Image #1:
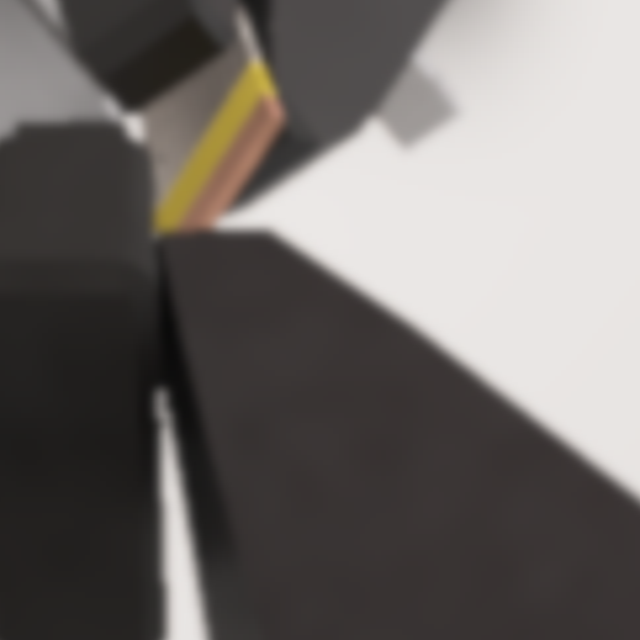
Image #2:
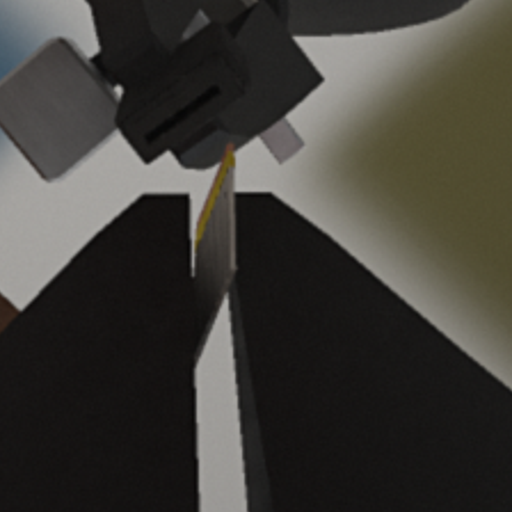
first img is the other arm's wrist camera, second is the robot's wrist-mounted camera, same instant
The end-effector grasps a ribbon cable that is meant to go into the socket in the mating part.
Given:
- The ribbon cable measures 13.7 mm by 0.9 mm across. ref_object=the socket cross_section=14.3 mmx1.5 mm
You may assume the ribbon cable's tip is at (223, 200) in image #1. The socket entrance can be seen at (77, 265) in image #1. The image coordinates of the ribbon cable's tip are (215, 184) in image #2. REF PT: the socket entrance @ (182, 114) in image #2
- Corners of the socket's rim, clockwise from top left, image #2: (143, 136), (215, 84), (221, 92), (149, 143)
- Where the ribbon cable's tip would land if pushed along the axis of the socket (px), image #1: (229, 252)
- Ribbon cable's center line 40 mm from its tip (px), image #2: (209, 325)
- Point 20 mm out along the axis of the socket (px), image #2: (179, 162)
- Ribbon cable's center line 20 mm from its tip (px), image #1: (195, 90)
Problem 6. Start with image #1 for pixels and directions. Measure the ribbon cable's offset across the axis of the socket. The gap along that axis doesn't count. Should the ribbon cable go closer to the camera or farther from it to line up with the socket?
Farther
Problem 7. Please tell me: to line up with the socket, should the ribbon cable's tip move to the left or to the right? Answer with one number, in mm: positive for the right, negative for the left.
-9.6
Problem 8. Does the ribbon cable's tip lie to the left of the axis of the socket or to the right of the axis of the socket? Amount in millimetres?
Right, 9.6 mm
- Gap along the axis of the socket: 7.8 mm
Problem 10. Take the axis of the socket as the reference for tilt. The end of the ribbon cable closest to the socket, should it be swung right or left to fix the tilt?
It should be swung left.
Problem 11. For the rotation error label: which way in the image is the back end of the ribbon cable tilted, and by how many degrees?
Left, 3.5°
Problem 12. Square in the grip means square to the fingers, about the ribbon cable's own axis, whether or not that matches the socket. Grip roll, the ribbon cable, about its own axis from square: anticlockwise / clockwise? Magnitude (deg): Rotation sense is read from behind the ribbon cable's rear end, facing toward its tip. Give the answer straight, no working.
Clockwise, 21.5°
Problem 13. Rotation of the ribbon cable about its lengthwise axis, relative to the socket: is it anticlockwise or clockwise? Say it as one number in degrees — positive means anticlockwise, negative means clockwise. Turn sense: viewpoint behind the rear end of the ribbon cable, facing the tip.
32.3
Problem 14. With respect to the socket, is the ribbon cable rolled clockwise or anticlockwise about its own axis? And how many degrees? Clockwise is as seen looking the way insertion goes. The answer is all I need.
Anticlockwise, 32.3°
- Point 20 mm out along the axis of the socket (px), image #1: (84, 142)
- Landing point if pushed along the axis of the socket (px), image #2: (214, 164)
